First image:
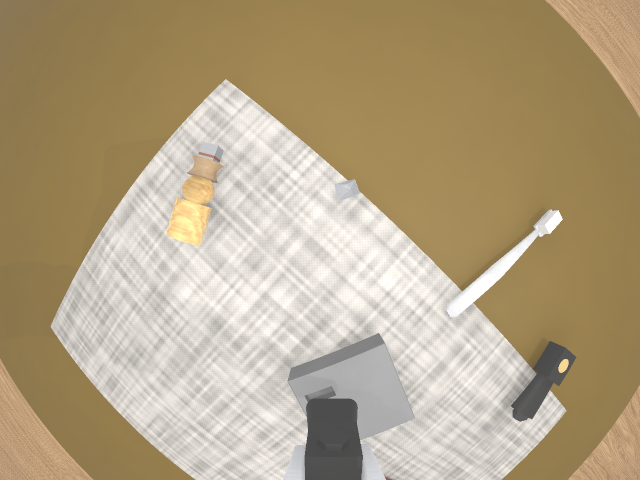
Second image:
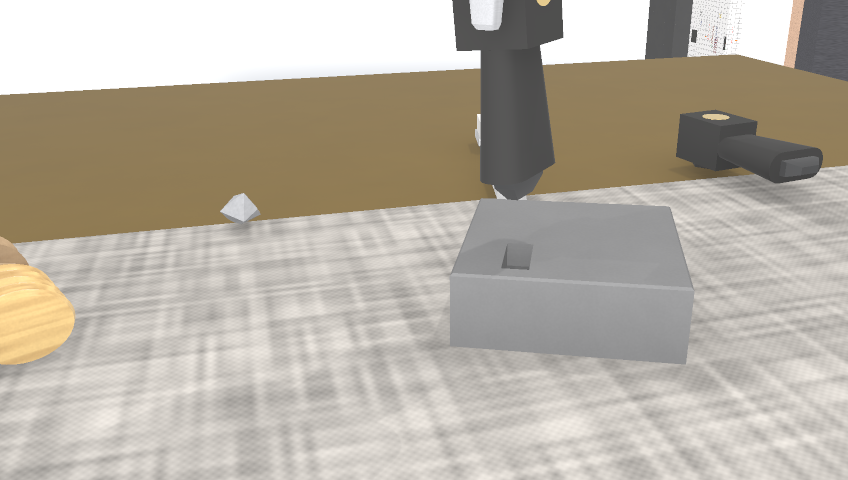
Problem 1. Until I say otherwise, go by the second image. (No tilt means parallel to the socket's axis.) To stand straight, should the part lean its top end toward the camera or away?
toward
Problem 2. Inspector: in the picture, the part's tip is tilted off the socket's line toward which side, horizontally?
Right
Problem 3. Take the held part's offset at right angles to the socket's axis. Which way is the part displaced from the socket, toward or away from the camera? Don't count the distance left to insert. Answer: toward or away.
away
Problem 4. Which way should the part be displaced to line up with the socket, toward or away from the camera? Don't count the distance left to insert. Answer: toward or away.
toward
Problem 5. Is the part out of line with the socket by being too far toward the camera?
No
